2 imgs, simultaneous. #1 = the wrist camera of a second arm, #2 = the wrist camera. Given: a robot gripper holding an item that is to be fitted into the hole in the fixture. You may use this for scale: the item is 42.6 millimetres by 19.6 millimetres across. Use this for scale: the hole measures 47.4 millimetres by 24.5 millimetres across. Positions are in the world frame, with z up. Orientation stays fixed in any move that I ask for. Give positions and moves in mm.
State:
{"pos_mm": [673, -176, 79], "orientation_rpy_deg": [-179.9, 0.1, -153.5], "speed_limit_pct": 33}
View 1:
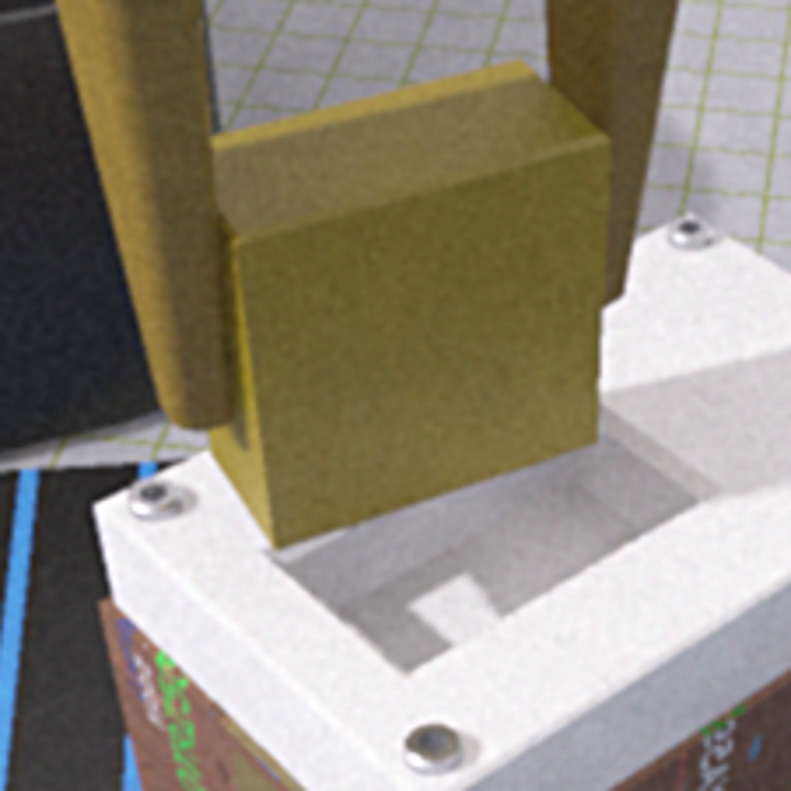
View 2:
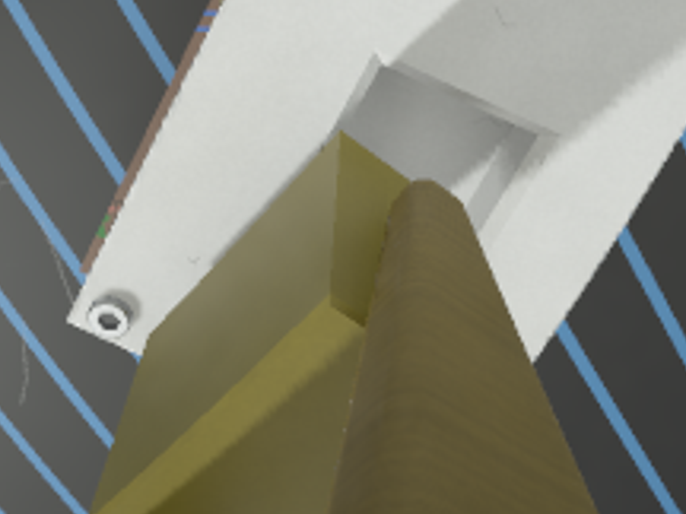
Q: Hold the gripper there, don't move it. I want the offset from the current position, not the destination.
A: [0, 0, 0]

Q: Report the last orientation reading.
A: [-179.9, 0.1, -153.5]

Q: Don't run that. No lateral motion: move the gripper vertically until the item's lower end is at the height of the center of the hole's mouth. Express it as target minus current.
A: [0, 0, -8]
